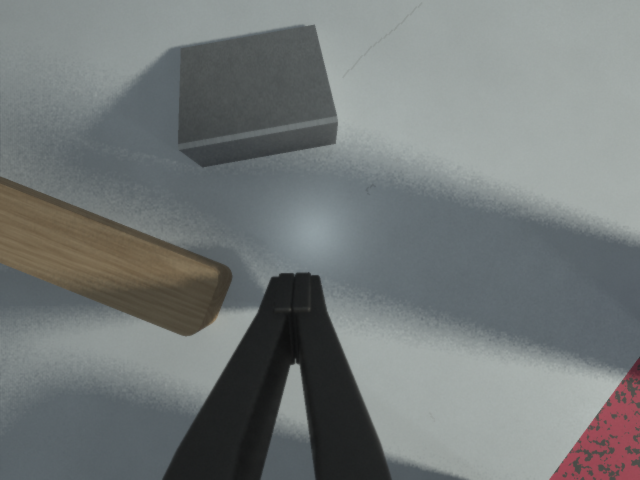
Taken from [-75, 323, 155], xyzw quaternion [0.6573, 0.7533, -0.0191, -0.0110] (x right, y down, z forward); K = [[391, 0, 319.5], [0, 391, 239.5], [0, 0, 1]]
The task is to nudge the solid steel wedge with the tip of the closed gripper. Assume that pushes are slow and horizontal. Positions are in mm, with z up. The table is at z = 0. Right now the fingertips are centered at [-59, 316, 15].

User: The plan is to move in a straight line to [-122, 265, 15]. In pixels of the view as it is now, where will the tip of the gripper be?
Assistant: [183, 106]

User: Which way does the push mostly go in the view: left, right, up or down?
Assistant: up

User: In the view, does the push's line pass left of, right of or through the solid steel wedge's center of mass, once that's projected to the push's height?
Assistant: Left of it

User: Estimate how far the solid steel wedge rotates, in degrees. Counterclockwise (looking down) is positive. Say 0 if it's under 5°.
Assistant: -39

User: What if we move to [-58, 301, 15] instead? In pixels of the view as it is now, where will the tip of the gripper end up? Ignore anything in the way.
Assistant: [255, 294]

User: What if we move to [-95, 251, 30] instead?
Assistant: [109, 163]

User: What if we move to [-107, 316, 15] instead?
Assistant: [315, 164]

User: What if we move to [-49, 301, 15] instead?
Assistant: [252, 319]

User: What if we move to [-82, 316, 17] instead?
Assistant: [305, 232]
